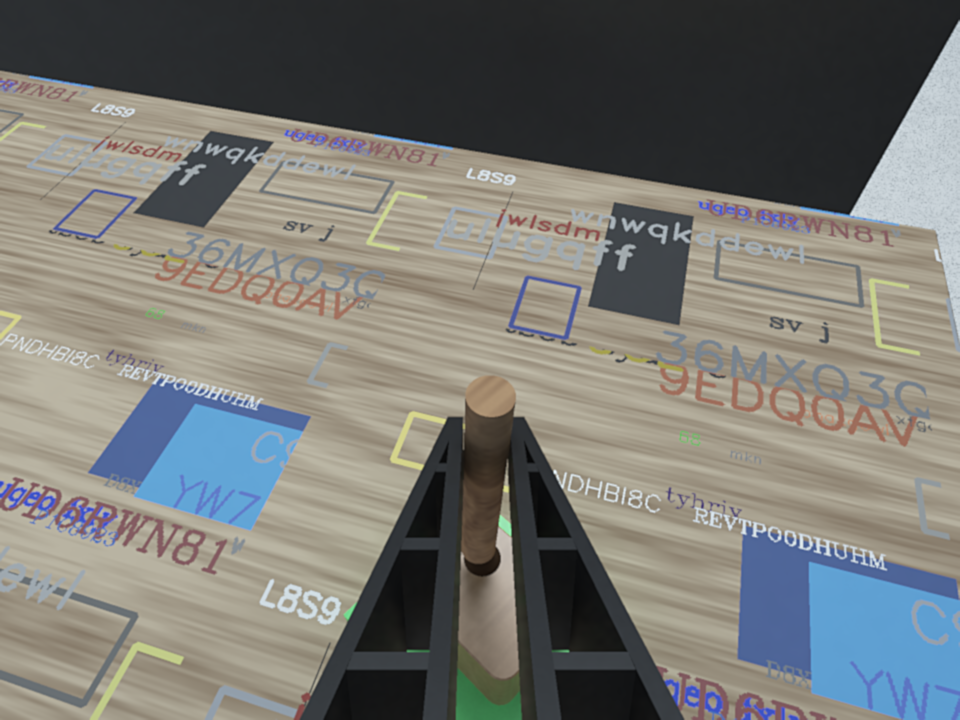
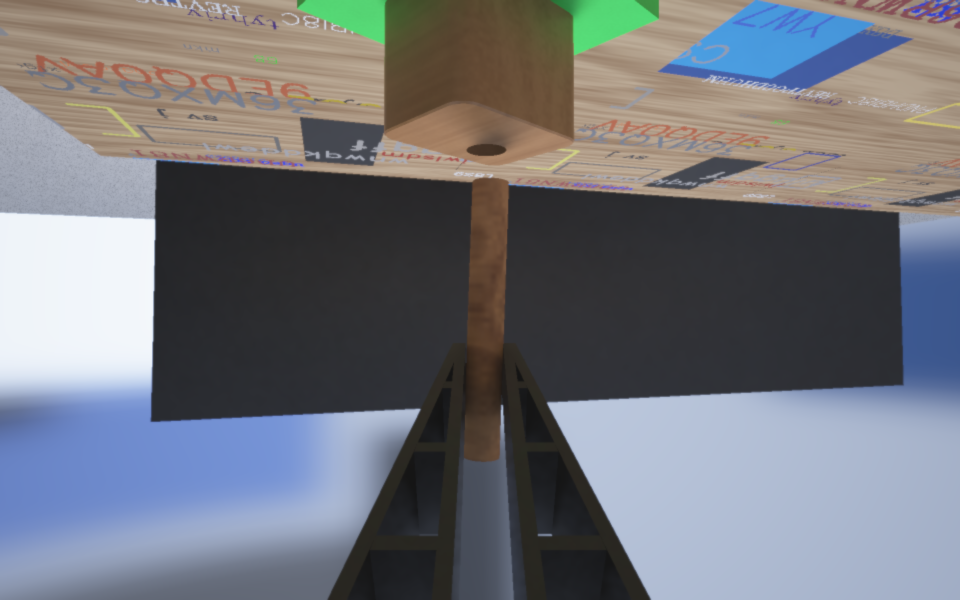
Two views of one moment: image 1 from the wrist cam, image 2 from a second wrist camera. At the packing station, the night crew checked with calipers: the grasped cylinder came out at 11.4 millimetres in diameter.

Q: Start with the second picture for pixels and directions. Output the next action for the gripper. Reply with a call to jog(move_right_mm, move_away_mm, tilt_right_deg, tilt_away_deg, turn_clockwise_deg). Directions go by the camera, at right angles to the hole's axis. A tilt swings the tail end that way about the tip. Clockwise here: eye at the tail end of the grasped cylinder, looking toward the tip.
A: jog(-1.4, 0.0, 2, 0, 0)

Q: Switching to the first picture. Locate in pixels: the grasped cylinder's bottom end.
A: (478, 546)

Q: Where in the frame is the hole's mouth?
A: (482, 558)

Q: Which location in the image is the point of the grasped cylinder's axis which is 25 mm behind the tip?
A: (481, 513)

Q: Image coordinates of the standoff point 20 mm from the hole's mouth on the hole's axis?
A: (482, 534)

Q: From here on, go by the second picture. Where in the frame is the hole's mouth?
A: (486, 150)

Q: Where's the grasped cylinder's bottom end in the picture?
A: (490, 182)

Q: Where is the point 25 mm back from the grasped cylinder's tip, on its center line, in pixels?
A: (488, 261)

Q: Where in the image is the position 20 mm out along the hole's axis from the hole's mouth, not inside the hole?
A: (486, 213)

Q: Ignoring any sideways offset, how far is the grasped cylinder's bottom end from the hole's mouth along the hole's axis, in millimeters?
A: 10 mm

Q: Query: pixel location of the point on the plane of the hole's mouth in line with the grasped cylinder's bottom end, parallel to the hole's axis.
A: (490, 150)

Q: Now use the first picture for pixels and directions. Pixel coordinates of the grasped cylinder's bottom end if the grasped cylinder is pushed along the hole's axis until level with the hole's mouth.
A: (478, 558)

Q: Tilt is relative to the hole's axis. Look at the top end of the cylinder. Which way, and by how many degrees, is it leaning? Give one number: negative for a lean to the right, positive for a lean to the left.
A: -2°

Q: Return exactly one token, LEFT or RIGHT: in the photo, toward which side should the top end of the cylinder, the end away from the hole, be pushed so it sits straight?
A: LEFT
